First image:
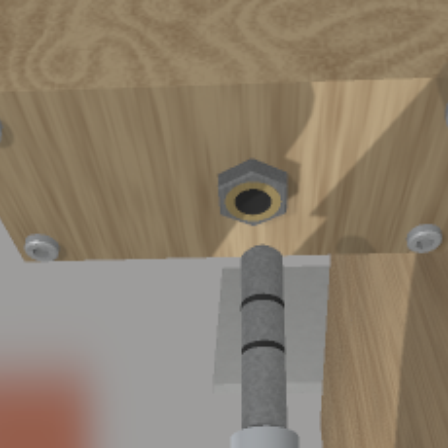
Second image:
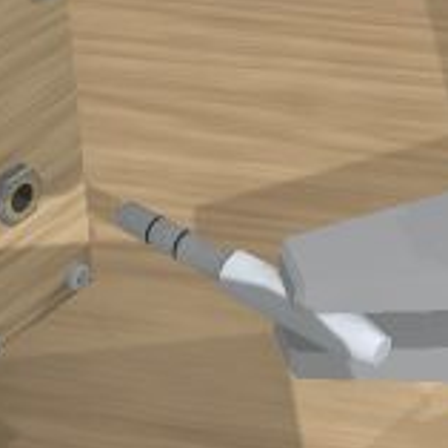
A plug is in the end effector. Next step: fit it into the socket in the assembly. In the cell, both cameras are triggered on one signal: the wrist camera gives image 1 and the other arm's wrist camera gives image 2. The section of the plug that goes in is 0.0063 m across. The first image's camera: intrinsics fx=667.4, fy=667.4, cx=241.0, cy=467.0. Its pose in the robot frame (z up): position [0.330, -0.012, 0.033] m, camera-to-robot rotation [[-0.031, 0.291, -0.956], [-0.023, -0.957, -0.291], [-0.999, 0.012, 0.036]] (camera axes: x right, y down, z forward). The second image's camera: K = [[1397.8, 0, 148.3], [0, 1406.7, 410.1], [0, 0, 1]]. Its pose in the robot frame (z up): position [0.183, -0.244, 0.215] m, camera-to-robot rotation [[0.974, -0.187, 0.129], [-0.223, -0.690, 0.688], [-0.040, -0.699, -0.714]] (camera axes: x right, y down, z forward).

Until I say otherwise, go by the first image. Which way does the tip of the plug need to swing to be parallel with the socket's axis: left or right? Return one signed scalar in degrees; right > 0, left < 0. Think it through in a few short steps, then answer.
Tip at (261, 253)
30 mm back along its center line: (264, 438)
If it were straight, that would be at (263, 438)
The difference has a component of 0.8 px right
At about 7.25 px/mm, that's 0.8 / 7.25 = 0.1 mm
Its back end leans asin(0.1 / 30) = 0° that way
Answer: 0
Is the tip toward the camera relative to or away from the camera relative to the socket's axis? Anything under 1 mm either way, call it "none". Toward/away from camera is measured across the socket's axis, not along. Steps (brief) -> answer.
The first image: tip at (261, 253), socket at (253, 202)
The second image: tip at (123, 213), socket at (22, 198)
Let g be the gap along the axis, d the offset away from the first image's camera, and s the offset to the right in the first image
s ≈ 1.3 mm
In the first image it looks 7.3 mm out along the axis: 0.76 g + 0.65 d = 7.3
In the second image it looks 20.2 mm out along the axis: 0.79 g - 0.41 d + 0.46 s = 20.2
Solving: g = 19.1 mm, d = -11.1 mm
Answer: toward
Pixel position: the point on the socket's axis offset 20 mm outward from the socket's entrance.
(253, 300)
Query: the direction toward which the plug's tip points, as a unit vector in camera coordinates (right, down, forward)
[0.00, -0.95, 0.31]
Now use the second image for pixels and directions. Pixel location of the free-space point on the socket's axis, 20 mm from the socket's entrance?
(90, 235)
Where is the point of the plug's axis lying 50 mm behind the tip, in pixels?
(312, 314)
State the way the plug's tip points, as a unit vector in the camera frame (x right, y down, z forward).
[-0.74, -0.46, 0.49]
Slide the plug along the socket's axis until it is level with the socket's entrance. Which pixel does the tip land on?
(59, 179)
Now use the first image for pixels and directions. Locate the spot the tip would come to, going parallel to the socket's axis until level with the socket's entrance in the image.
(260, 154)
